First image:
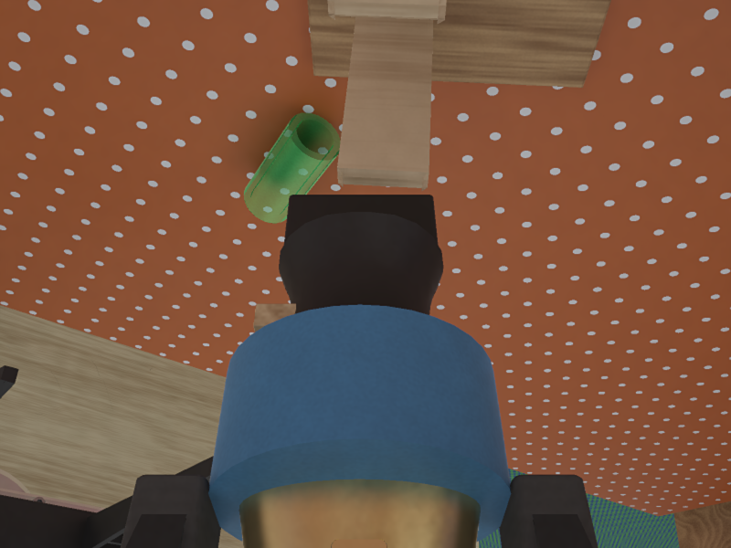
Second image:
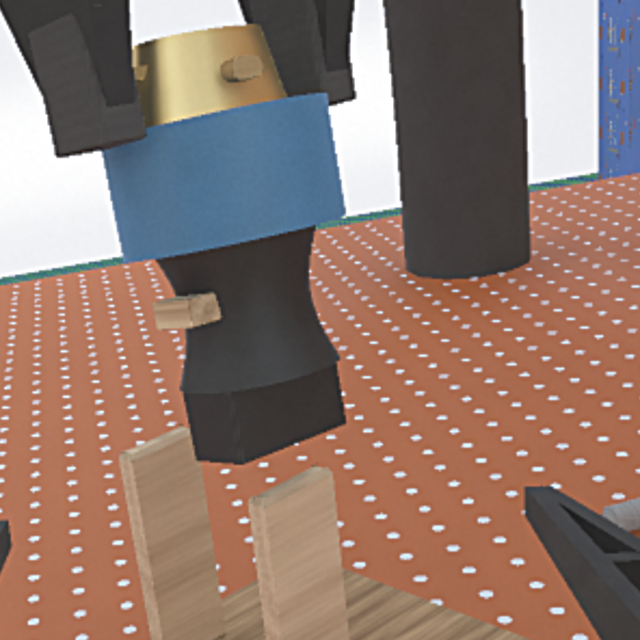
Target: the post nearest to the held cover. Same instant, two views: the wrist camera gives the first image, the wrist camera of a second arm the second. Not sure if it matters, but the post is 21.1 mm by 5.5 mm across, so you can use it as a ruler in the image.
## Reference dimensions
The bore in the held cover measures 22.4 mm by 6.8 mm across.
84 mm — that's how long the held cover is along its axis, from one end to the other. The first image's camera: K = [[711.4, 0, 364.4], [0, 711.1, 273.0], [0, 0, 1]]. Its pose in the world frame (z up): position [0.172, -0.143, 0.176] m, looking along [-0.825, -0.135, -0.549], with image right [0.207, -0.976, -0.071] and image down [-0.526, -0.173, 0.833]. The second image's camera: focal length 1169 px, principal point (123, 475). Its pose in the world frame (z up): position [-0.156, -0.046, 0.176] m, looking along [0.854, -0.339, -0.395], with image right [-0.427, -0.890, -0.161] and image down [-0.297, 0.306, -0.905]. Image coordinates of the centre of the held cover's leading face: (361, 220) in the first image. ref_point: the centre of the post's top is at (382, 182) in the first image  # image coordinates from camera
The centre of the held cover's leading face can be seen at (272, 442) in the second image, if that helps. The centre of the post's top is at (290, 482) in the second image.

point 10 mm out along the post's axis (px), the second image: (285, 440)

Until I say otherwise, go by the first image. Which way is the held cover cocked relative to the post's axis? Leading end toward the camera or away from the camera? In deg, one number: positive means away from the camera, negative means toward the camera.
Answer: 10

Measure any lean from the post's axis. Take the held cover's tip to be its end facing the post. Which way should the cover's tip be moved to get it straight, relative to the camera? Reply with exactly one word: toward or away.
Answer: toward
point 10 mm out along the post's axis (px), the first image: (379, 216)
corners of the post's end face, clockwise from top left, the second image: (248, 496), (314, 462), (331, 467), (264, 502)
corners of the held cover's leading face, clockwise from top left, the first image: (288, 193), (433, 193), (429, 245), (293, 245)

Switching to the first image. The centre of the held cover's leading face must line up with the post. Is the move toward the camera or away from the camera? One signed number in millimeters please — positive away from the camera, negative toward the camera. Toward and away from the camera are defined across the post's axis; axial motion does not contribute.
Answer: -0.5
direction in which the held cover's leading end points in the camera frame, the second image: [0.21, 0.95, 0.22]
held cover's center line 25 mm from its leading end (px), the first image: (360, 305)
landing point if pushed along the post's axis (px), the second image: (277, 489)

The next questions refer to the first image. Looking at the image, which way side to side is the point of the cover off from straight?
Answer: Left

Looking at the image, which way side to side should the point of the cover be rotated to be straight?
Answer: Right
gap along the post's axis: 11.2 mm
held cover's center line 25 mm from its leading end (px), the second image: (251, 327)
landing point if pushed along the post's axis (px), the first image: (364, 182)

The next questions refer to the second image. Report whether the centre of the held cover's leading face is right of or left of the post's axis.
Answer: left

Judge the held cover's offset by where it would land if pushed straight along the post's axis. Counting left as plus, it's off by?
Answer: 2.8 mm

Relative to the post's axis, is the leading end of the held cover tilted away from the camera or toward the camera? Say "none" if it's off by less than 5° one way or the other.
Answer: toward

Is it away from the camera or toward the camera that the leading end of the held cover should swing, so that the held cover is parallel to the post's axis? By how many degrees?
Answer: 10° away
